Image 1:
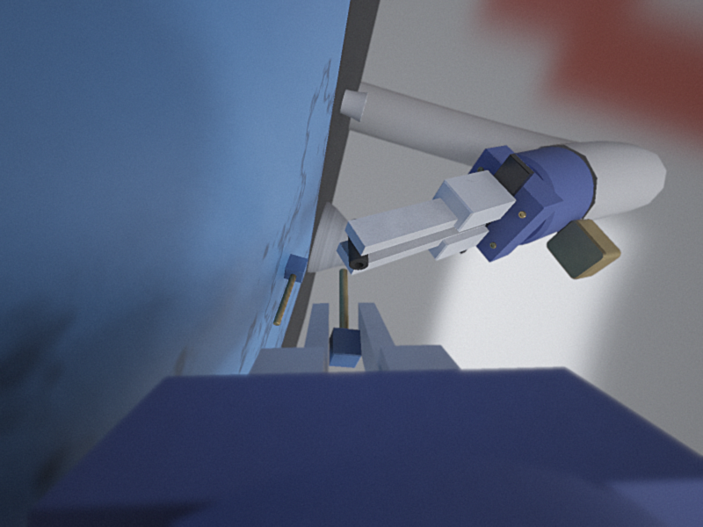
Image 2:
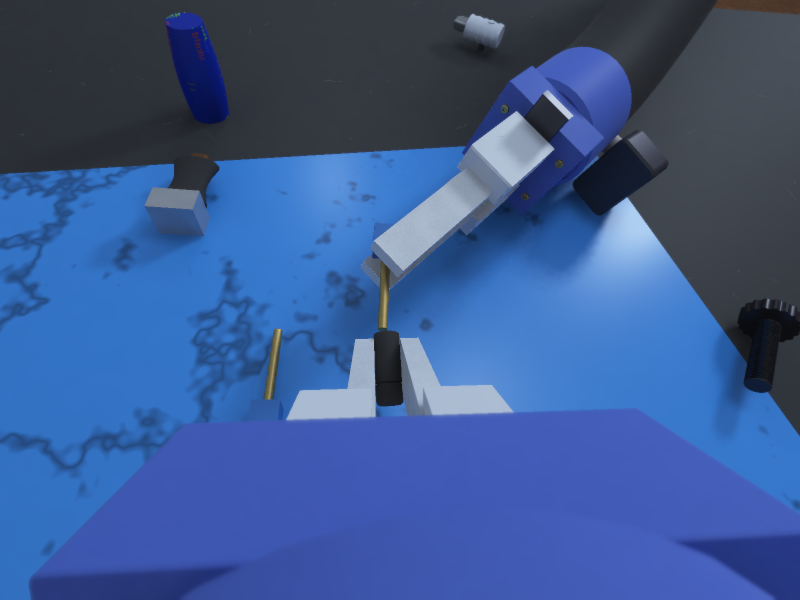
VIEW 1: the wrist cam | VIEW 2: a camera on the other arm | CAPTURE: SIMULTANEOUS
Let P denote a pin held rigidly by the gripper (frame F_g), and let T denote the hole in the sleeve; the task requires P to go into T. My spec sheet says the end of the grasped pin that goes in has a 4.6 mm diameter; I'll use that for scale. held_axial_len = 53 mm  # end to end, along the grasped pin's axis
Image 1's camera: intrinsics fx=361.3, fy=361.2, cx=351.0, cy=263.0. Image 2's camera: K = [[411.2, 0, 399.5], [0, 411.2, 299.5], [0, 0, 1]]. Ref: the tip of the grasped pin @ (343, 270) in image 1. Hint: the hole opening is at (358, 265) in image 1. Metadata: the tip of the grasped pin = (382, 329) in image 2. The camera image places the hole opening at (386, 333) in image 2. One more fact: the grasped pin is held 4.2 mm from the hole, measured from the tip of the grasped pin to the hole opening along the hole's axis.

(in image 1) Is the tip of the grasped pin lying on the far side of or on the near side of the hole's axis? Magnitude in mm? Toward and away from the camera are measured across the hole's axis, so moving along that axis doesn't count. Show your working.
Image 1: tip at (343, 270), hole at (358, 265)
Image 2: tip at (382, 329), hole at (386, 333)
Let g be the gap along the axis, d the offset away from image 1's camera, and s the offset to the right in image 1
s ≈ -8.6 mm
In image 1 it looks 2.5 mm out along the axis: 0.83 g + 0.56 d + 0.01 s = 2.5
In image 2 it looks -1.5 mm across the axis (right is positive): -0.94 d + 0.34 s = -1.5
Solving: g = 4.1 mm, d = -1.5 mm
Answer: near side, 1.5 mm
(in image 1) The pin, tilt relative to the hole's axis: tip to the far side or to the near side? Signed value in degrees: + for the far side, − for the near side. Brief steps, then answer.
Tip at (343, 270)
50 mm back along its center line: (344, 355)
If it were straight, that would be at (345, 359)
The difference has a component of 3.7 px to the near side
At about 0.76 px/mm, that's 3.7 / 0.76 = 4.9 mm
Its tail end leans asin(4.9 / 50) = 6° that way, so its tip points to the far side
Answer: 6
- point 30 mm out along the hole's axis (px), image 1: (361, 313)
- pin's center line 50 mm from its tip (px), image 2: (386, 234)
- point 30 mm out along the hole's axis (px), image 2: (382, 270)
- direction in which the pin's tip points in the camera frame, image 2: [-0.03, 0.93, -0.37]
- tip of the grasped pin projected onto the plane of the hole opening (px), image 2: (383, 338)
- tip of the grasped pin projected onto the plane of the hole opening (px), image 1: (343, 264)
